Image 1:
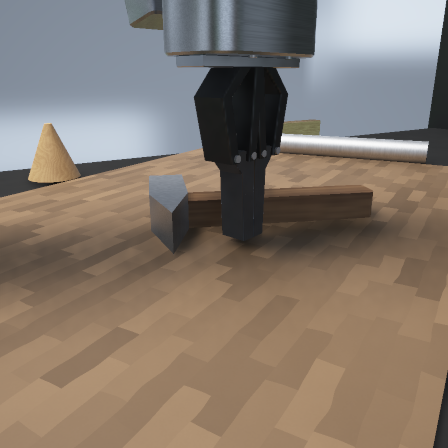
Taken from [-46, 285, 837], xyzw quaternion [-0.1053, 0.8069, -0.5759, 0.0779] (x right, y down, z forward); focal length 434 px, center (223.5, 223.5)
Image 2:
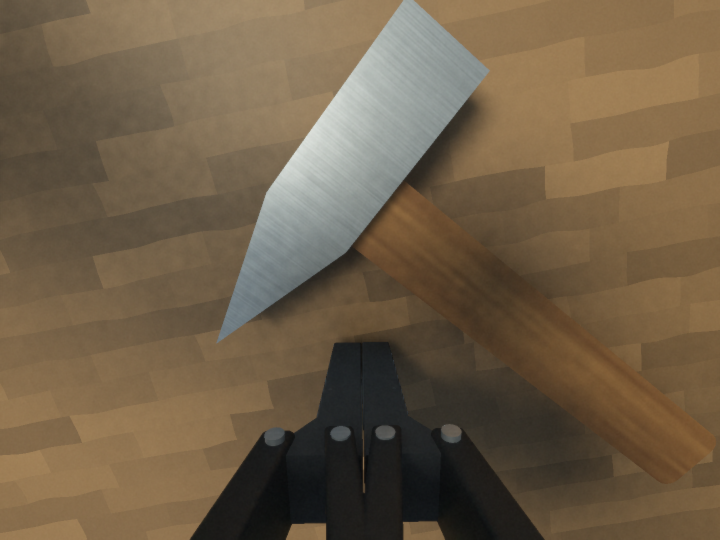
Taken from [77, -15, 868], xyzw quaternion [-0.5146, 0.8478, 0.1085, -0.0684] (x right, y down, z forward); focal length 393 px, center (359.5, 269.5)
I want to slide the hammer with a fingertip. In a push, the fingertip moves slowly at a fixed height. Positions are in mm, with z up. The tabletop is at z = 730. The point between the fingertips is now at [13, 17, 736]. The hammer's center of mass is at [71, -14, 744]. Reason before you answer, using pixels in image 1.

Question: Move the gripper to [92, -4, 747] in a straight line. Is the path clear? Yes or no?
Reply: Path of the gripper's tip: [242, 233] to [145, 202]
Height above the table: 6 mm to 17 mm
After 31 mm, a finger hits the hammer at [184, 221].
Answer: No
